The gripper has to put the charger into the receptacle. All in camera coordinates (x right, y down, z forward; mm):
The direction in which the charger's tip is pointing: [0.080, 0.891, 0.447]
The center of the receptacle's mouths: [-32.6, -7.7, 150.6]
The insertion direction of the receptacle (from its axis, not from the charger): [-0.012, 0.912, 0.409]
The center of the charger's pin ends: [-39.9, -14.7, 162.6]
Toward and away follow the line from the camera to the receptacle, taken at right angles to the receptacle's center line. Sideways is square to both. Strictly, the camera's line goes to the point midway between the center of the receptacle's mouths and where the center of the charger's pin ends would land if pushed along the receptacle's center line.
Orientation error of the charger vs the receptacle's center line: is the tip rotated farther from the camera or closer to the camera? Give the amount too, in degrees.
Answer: Farther, 1°

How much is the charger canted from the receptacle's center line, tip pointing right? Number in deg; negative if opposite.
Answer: 6

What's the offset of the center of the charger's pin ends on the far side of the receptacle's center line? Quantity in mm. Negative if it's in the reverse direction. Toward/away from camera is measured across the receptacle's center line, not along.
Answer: 15

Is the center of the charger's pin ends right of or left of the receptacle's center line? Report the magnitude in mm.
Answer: Left, 4 mm
